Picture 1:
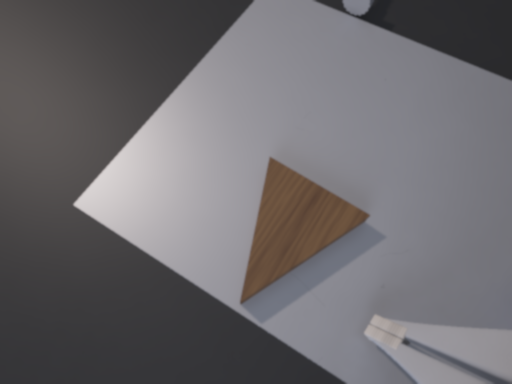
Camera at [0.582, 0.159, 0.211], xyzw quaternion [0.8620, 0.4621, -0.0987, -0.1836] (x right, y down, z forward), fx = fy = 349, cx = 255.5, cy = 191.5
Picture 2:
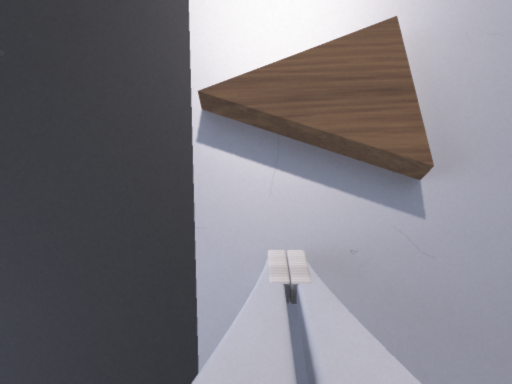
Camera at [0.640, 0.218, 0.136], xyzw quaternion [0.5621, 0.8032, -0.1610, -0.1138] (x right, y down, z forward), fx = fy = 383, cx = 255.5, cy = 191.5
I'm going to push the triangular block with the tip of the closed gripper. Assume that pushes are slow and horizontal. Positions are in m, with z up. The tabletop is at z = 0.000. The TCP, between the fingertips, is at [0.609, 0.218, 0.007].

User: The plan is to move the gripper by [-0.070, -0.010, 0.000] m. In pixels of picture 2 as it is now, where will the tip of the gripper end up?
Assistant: [315, 92]

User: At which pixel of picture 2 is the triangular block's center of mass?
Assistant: [339, 95]

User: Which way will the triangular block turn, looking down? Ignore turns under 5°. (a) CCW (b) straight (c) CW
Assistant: c
